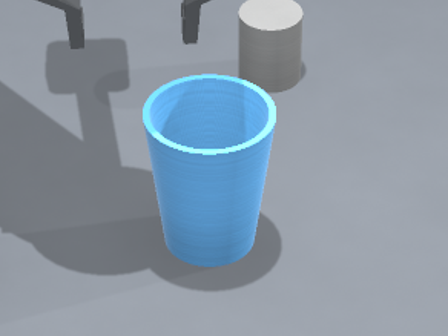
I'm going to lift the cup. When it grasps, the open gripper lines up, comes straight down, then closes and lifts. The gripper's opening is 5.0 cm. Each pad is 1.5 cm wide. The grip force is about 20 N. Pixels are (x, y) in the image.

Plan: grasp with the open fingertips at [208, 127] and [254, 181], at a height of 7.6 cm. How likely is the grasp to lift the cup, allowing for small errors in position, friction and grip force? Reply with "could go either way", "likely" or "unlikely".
likely
